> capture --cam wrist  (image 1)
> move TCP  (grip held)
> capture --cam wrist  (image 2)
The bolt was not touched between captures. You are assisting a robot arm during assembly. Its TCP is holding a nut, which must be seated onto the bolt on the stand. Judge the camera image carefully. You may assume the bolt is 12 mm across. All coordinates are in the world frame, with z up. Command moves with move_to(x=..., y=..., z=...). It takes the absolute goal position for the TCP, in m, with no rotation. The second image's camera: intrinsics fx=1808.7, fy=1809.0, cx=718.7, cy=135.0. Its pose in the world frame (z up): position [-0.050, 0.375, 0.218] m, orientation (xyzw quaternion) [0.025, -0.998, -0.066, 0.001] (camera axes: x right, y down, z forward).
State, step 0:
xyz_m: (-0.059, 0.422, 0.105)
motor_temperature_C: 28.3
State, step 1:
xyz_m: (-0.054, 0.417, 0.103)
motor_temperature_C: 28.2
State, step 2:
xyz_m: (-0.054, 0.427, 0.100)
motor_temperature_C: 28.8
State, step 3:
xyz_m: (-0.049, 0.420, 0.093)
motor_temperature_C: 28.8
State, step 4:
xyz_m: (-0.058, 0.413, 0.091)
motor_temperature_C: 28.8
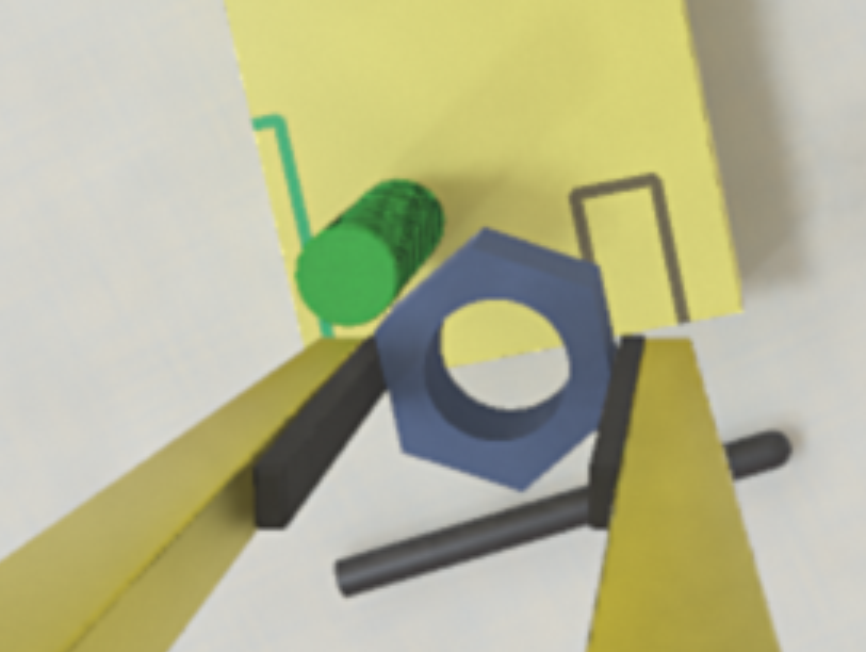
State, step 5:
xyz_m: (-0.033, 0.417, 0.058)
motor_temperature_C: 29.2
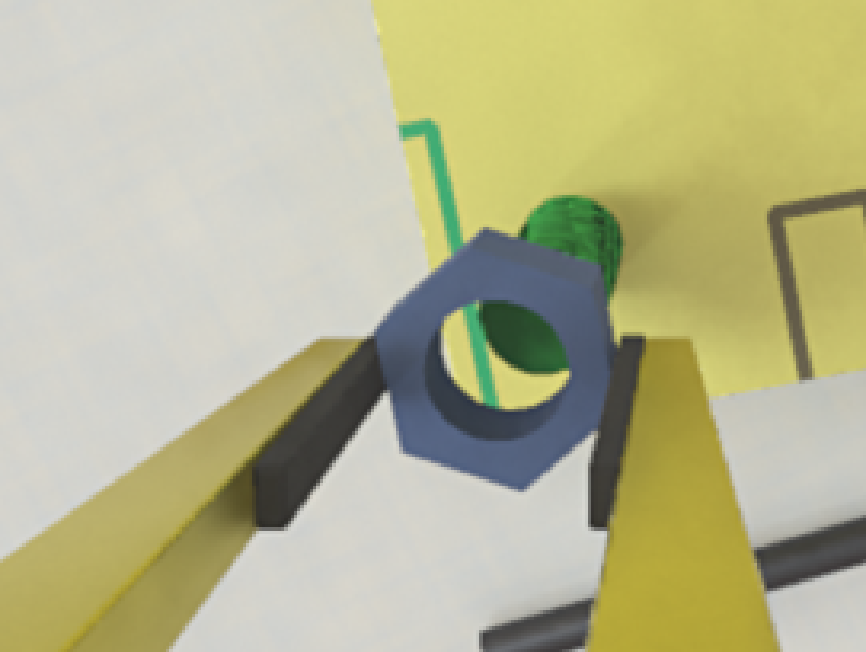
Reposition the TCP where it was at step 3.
move_to(x=-0.049, y=0.420, z=0.093)

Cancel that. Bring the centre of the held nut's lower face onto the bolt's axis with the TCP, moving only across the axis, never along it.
move_to(x=-0.036, y=0.415, z=0.058)
